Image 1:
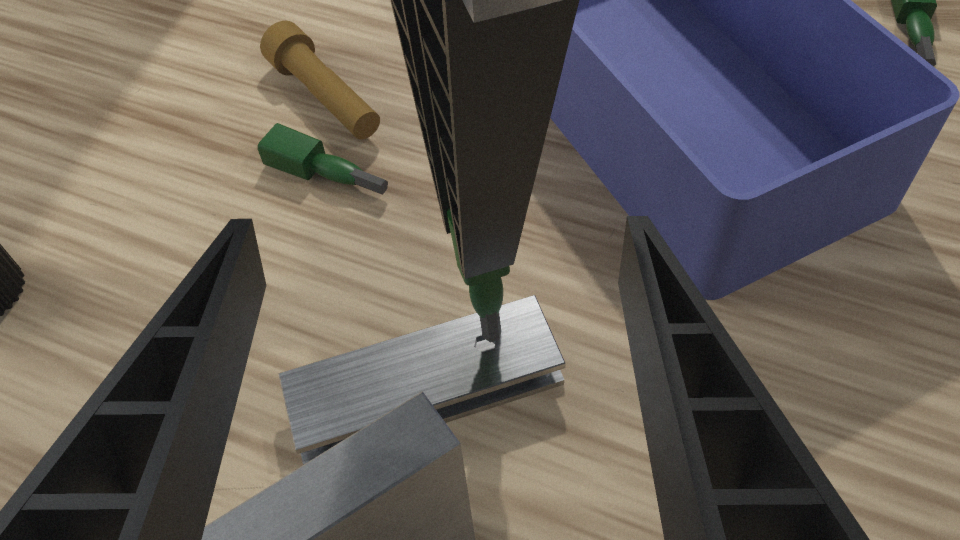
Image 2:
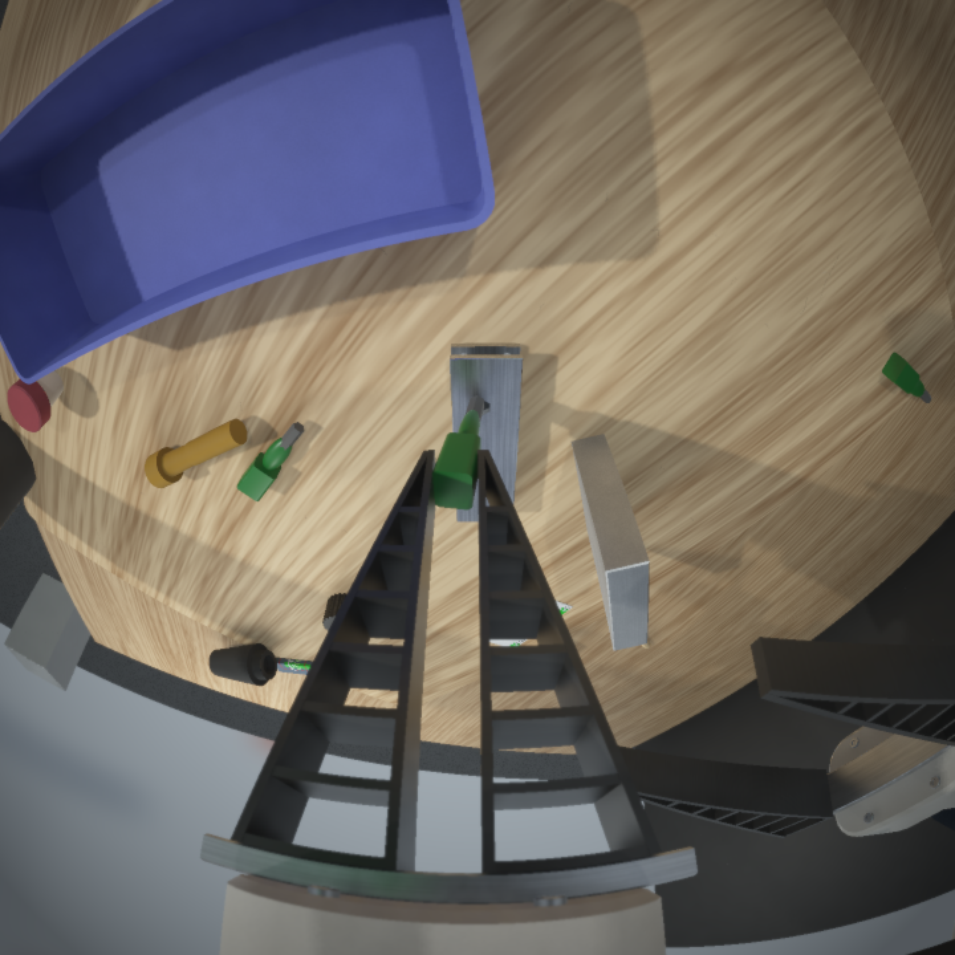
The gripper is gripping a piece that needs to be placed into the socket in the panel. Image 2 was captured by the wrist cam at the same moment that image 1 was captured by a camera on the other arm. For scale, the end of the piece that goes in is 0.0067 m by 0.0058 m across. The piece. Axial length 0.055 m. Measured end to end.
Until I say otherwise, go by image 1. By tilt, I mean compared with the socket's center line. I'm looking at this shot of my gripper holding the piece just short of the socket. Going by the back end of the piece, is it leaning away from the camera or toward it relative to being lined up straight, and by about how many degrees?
Away from the camera, 8°
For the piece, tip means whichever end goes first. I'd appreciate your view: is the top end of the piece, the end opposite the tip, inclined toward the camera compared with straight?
No
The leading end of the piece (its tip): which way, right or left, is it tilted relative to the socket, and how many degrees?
Right, 2°
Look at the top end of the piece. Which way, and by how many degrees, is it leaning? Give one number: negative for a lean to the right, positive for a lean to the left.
+2°
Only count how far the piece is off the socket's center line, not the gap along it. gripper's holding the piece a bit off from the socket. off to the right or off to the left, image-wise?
to the right
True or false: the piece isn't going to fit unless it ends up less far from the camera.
True
